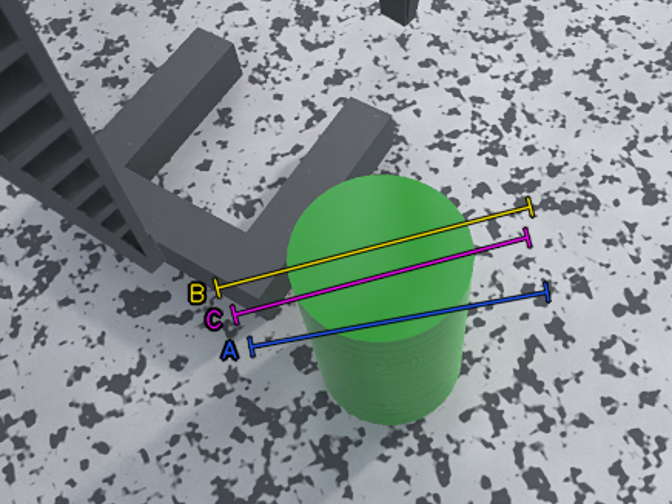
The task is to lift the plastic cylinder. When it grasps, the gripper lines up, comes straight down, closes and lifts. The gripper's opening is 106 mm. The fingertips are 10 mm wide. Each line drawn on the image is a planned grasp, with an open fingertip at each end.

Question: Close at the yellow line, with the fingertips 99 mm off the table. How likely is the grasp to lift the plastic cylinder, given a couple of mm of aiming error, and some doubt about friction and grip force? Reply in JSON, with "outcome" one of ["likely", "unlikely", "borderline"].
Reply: {"outcome": "unlikely"}
